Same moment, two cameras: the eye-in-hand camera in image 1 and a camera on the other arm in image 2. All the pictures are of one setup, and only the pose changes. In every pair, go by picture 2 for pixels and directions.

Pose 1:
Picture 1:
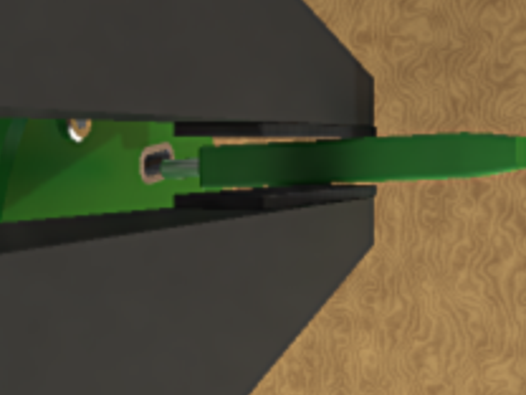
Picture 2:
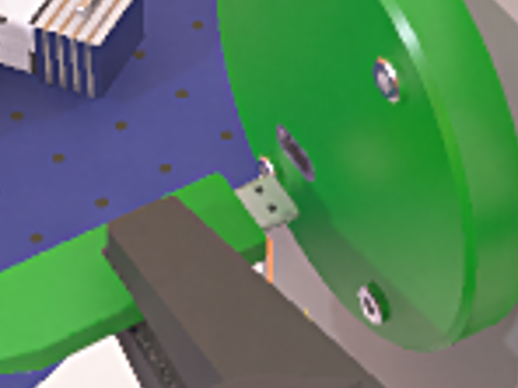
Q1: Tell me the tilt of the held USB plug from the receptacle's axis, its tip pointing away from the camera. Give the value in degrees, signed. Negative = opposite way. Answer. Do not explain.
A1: -1

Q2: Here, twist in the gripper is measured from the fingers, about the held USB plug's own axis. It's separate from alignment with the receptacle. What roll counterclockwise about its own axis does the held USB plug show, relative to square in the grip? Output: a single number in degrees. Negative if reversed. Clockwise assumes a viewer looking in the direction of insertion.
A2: 0

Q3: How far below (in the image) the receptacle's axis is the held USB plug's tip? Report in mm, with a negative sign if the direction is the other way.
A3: +5.1

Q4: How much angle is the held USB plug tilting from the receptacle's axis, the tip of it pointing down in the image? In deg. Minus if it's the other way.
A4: -3

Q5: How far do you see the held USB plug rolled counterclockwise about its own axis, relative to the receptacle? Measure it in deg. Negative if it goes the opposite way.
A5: -6
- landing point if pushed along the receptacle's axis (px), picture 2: (318, 181)

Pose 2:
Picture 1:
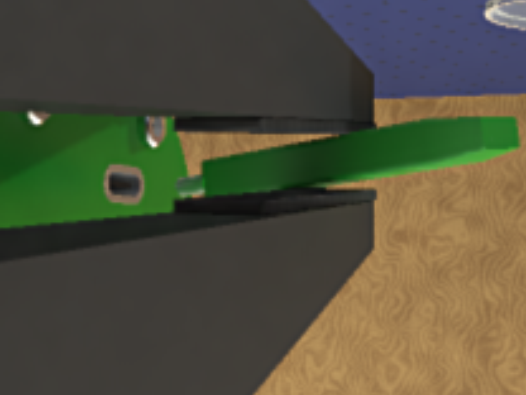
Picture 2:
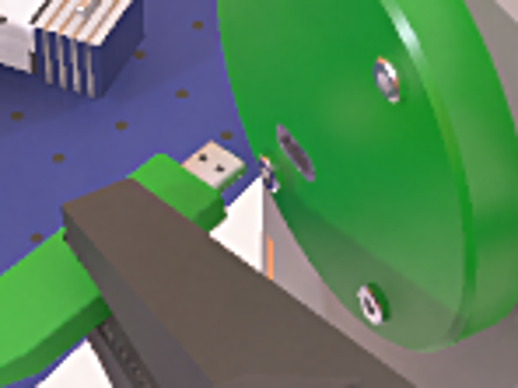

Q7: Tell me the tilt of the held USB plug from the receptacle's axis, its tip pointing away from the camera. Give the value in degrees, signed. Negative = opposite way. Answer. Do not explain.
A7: +3

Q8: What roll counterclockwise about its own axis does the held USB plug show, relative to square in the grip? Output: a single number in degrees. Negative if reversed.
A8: +1

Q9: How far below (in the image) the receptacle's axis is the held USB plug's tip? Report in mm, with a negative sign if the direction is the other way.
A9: -3.2

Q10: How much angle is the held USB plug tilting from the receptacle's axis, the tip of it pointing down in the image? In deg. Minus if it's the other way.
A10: -16

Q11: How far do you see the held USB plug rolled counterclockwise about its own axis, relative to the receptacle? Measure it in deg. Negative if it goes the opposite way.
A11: +6
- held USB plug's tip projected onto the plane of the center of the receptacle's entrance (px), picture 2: (280, 135)

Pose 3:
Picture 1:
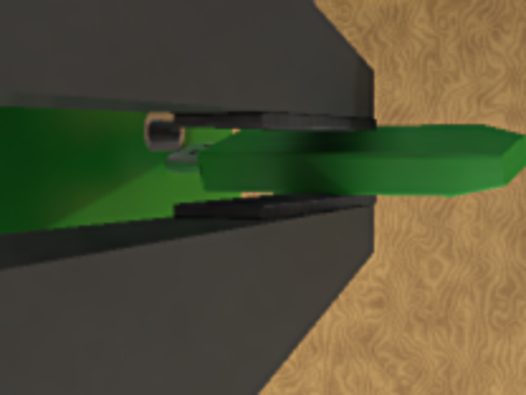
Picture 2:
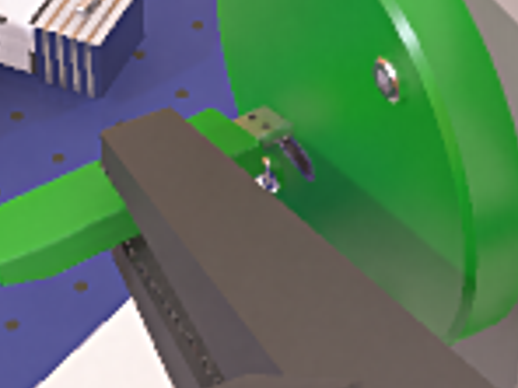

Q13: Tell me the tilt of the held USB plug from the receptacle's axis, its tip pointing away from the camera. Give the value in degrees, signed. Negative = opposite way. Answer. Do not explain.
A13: +3

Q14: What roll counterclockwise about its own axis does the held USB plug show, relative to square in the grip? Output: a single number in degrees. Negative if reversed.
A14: +16

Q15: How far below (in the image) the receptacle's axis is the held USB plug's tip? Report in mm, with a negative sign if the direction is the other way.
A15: -5.3

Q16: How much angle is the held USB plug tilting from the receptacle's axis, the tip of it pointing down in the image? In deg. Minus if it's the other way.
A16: -3

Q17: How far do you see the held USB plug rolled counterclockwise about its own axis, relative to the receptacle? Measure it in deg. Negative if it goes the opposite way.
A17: +16
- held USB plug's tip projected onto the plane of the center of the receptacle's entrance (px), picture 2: (281, 119)
